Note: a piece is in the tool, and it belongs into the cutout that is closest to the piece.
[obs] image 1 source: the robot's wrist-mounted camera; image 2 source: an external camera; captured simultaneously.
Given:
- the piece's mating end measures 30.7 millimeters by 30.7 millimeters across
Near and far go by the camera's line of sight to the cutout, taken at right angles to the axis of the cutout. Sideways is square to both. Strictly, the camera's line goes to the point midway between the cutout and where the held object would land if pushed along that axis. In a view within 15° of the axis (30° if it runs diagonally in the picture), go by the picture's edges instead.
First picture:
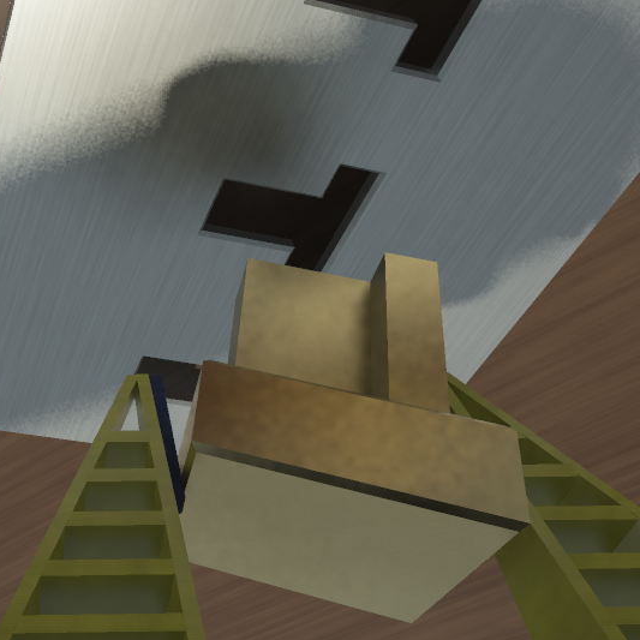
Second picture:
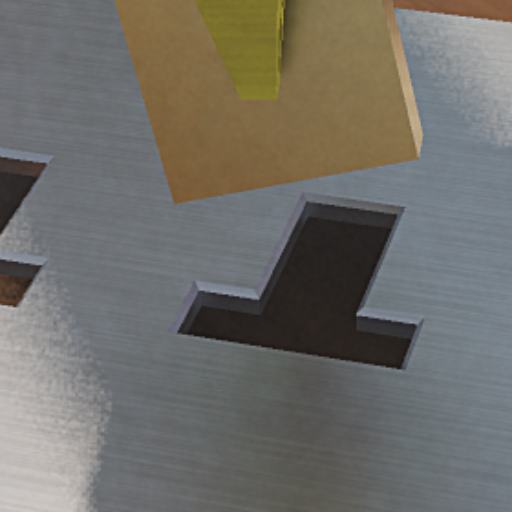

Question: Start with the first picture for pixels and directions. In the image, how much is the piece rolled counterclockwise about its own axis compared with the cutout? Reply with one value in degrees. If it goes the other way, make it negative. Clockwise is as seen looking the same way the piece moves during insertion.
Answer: +13.0

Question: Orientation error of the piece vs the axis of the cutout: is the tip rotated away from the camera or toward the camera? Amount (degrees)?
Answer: toward, 2.2 degrees

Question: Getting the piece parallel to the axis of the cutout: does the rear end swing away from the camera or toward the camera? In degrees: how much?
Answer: toward, 2.2 degrees

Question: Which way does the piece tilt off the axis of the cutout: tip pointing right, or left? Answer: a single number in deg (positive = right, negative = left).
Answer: +20.2
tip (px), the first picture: [323, 295]
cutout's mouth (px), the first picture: [281, 220]
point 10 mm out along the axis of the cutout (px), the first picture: [294, 250]
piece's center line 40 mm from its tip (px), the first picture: [315, 496]
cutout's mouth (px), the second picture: [320, 271]
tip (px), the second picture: [310, 138]
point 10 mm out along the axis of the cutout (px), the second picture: [316, 215]
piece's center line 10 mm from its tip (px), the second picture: [291, 65]
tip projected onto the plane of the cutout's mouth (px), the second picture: [320, 278]
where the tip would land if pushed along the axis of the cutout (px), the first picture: [287, 220]
